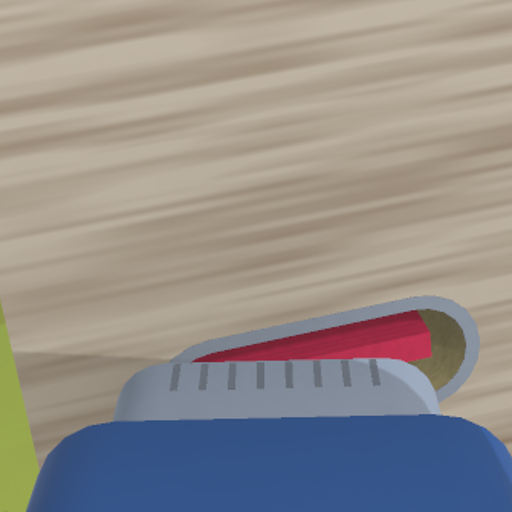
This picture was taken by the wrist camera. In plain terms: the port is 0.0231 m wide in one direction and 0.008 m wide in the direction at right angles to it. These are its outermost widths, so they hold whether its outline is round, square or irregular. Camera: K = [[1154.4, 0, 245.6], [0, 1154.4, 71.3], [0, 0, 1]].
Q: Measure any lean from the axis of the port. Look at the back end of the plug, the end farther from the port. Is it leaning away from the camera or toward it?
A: Toward it
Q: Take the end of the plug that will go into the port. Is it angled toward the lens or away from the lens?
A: Away from the lens
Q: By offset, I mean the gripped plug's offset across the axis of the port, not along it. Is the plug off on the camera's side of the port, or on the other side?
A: the camera's side
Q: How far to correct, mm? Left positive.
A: -4 mm
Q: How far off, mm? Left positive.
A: 4 mm
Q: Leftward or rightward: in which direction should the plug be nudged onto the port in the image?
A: Rightward
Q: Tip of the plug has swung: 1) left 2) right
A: 2
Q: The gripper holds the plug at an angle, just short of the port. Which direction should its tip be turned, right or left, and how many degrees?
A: Left, 9 degrees
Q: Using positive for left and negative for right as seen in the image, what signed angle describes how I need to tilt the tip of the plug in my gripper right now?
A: 9°
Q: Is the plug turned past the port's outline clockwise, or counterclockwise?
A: clockwise
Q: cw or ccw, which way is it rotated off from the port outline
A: cw
